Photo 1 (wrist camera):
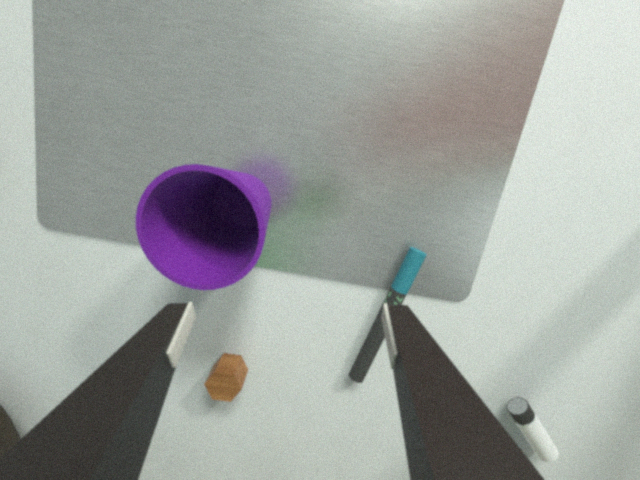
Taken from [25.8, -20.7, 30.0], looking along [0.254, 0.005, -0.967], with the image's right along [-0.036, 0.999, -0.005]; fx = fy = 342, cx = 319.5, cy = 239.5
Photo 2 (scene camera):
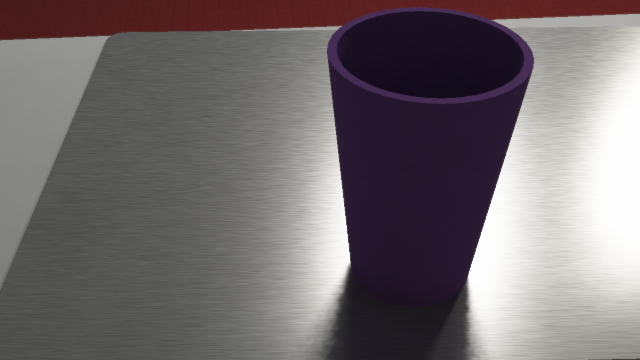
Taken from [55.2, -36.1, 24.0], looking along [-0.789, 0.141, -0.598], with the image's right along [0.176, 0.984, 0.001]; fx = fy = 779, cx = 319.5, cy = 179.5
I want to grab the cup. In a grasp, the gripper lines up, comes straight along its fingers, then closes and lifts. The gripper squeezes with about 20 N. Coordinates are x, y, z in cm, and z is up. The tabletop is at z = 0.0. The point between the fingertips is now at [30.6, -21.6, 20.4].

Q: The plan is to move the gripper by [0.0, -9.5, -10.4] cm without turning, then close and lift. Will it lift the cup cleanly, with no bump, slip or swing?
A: Yes.

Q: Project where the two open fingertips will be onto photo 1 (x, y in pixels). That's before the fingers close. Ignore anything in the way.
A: [98, 226] and [195, 226]
